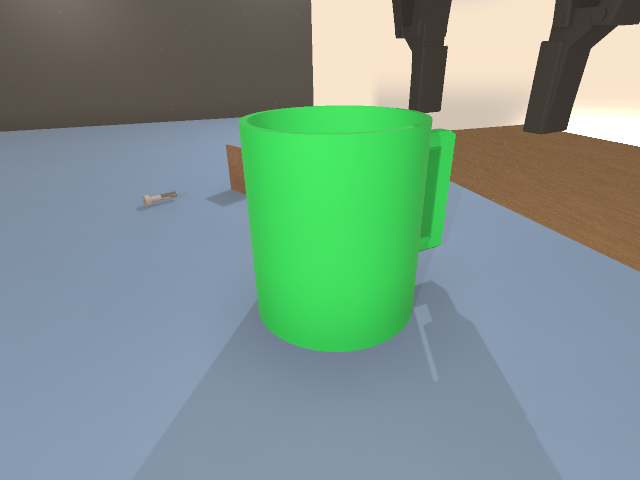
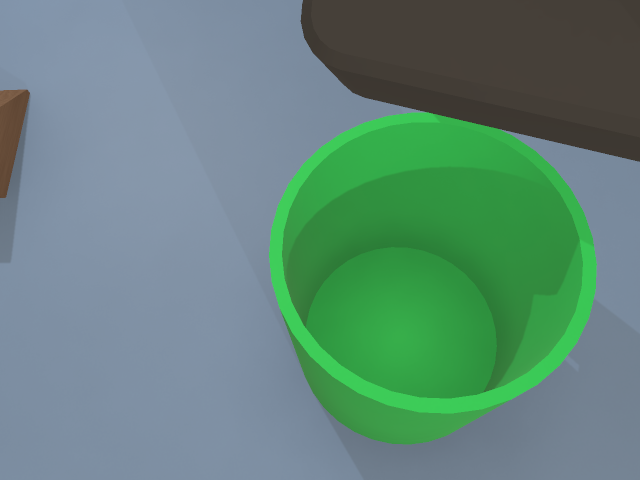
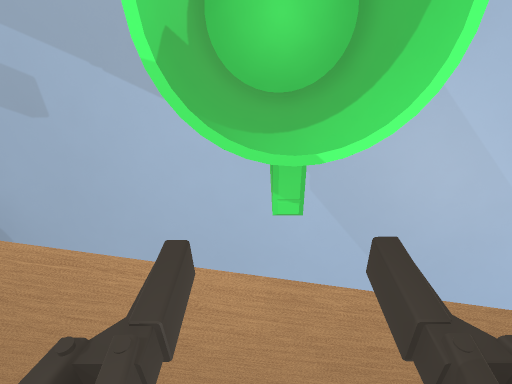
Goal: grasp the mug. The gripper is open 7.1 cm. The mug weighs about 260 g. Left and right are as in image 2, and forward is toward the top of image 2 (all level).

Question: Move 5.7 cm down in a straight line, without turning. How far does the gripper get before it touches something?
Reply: All the way
